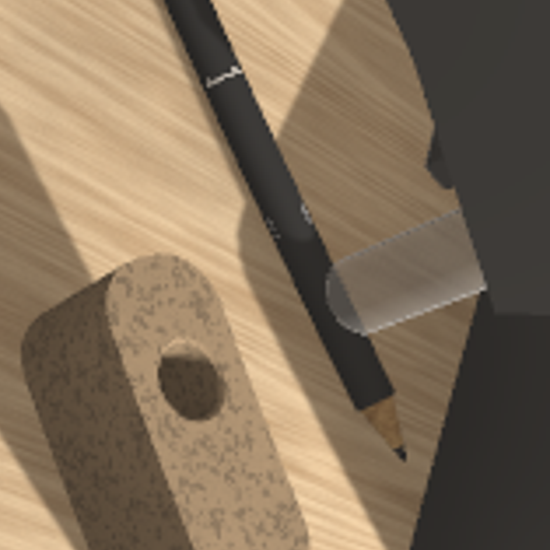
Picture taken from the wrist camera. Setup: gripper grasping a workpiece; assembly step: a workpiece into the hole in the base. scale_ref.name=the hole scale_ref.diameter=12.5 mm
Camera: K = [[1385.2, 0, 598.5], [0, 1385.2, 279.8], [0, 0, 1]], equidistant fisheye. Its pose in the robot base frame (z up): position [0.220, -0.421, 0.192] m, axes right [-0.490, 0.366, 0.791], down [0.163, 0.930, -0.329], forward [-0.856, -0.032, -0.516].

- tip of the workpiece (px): [352, 297]
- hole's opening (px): [191, 379]
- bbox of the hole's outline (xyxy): [160, 342, 222, 417]
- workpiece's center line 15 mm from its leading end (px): [426, 267]
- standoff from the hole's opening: 35 mm
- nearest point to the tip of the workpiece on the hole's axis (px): [341, 309]
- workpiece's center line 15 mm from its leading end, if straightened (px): [426, 262]
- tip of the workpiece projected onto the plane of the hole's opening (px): [203, 368]
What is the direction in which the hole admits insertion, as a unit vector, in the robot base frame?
[0.00, 0.00, -1.00]
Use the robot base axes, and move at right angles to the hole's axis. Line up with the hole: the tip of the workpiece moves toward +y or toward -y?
+y
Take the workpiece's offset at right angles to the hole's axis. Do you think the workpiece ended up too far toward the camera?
No
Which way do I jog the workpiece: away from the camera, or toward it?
toward
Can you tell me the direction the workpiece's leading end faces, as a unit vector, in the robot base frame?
[-0.04, -0.04, -1.00]
